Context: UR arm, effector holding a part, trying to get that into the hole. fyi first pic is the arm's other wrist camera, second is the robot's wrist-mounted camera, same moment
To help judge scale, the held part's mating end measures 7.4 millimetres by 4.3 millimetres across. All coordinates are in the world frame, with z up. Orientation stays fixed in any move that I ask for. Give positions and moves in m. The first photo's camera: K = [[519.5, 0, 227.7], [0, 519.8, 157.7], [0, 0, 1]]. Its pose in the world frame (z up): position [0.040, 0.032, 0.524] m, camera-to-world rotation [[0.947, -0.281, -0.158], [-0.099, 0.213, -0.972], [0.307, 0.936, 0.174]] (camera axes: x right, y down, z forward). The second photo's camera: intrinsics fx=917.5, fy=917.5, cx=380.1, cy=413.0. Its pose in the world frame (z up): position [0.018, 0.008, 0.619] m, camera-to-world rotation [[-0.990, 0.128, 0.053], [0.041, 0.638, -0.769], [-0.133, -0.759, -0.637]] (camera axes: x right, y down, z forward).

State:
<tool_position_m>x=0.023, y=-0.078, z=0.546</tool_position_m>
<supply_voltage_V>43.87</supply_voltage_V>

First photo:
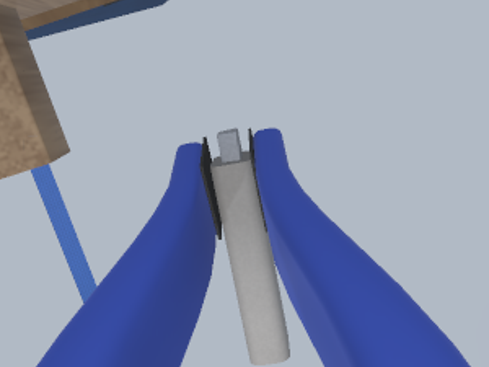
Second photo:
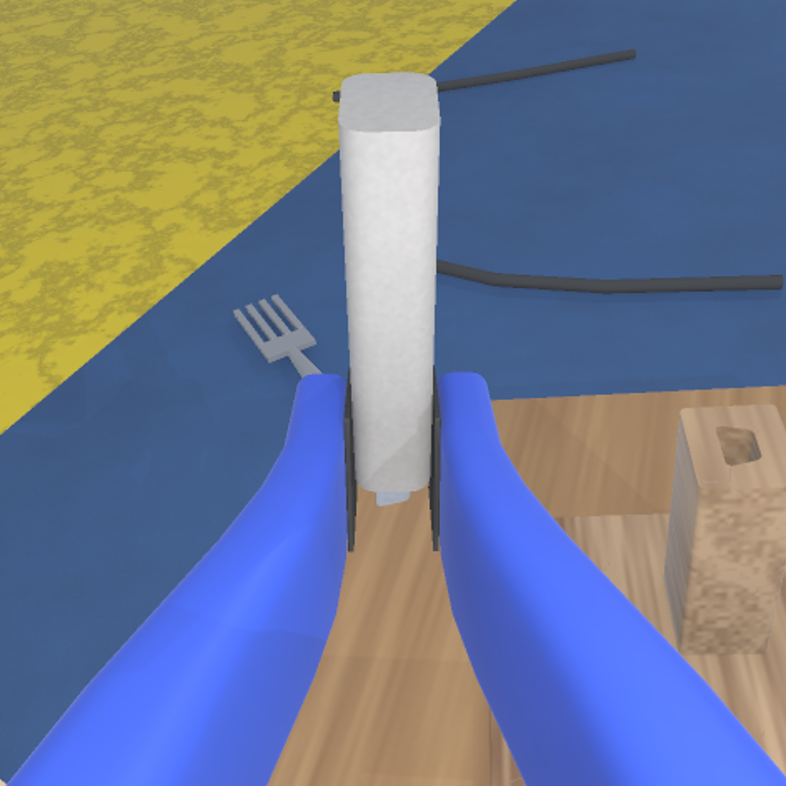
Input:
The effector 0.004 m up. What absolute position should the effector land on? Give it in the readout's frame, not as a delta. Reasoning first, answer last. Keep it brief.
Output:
Now at x=0.023, y=-0.078, z=0.546
Move by x=0.000, y=0.000, z=0.004
x: 0.023 + 0.000 = 0.023
y: -0.078 + 0.000 = -0.078
z: 0.546 + 0.004 = 0.550
=> x=0.023, y=-0.078, z=0.550
